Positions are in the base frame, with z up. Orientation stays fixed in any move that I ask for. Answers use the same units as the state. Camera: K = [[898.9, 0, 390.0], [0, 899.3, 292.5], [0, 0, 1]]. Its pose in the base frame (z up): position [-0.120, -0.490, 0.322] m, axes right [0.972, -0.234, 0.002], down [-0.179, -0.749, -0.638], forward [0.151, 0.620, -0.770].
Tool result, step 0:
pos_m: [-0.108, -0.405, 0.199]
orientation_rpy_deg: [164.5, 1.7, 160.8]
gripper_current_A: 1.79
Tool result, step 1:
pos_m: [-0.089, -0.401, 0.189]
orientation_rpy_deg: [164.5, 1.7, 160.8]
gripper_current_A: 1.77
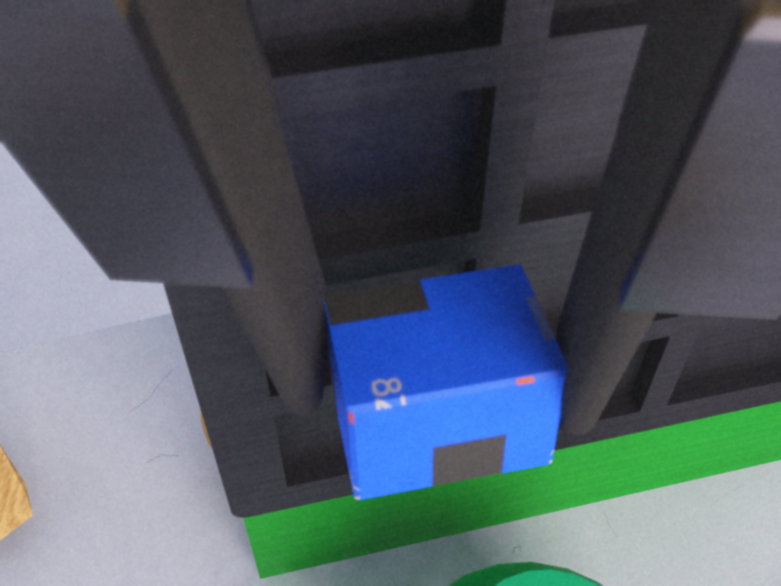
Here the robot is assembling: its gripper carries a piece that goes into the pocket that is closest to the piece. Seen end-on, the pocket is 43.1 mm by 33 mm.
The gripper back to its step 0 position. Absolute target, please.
[-0.108, -0.405, 0.199]
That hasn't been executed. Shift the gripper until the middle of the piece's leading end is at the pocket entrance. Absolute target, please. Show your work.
Now at [-0.089, -0.401, 0.189]
Move by [-0.008, 0.009, -0.011]
x: -0.089 - 0.008 = -0.097
y: -0.401 + 0.009 = -0.392
z: 0.189 - 0.011 = 0.178
Answer: [-0.097, -0.392, 0.178]
